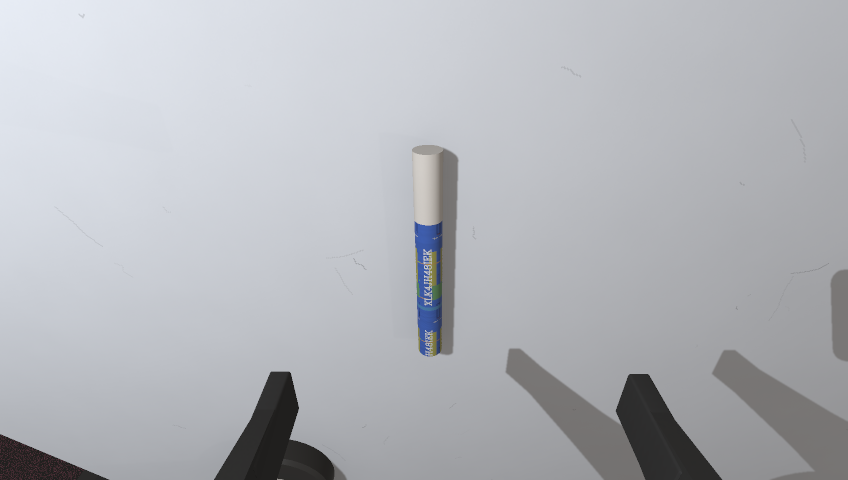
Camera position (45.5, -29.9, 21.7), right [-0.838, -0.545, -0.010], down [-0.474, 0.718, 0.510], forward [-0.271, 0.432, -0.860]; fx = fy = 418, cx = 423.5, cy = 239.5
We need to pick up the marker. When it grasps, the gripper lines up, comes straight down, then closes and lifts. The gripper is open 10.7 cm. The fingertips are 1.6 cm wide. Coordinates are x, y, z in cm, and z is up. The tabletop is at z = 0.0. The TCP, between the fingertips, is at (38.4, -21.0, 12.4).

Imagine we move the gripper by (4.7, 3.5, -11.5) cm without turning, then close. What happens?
A finger hits the marker on the way in.
